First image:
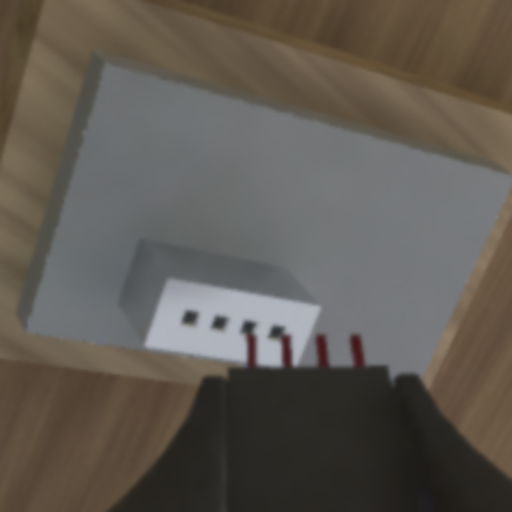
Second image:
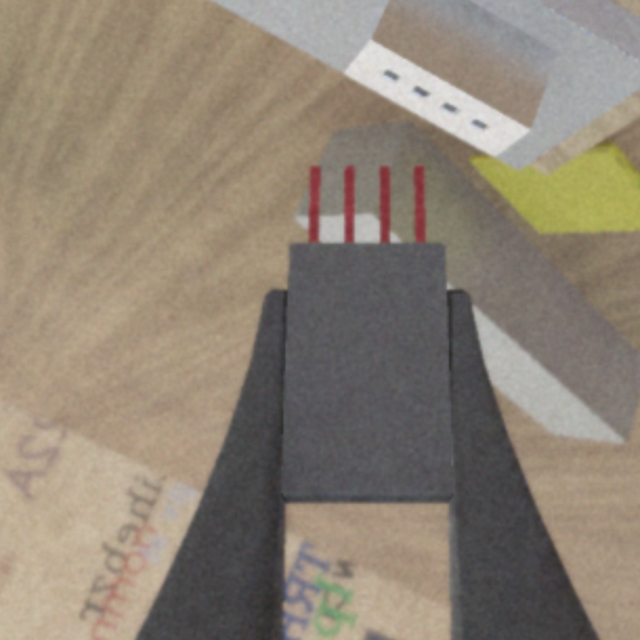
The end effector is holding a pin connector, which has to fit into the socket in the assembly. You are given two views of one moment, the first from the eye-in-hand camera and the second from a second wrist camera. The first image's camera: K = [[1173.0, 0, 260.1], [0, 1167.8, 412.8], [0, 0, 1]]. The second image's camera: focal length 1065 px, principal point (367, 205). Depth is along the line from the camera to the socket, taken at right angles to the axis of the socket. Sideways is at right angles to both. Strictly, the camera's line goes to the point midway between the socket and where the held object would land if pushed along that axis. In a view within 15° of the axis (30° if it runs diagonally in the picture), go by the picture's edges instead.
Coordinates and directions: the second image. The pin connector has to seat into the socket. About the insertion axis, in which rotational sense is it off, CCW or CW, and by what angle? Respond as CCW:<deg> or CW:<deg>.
CCW:21
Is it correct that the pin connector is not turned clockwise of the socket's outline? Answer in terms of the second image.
Yes
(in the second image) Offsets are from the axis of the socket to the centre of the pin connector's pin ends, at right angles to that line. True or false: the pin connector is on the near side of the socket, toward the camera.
False
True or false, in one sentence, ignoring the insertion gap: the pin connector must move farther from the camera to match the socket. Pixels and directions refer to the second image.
False, it must not move farther from the camera.
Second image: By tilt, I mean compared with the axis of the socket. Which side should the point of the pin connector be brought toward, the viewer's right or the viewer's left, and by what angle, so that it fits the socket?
The viewer's right, 21°
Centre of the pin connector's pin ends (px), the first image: (303, 338)
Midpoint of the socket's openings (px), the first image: (234, 326)
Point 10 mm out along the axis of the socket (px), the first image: (269, 372)
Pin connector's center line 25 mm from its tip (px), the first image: (316, 484)
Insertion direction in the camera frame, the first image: [-0.37, -0.52, 0.77]
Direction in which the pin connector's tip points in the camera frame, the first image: [-0.01, -0.54, 0.84]
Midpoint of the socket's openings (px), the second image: (435, 101)
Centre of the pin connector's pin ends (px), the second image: (367, 167)
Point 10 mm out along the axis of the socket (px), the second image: (402, 182)
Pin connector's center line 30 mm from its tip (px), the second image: (367, 466)
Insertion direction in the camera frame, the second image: [0.36, -0.84, 0.41]
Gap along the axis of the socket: 8.6 mm
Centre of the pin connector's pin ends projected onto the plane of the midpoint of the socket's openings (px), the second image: (396, 100)
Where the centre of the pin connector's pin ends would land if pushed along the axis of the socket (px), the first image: (271, 300)
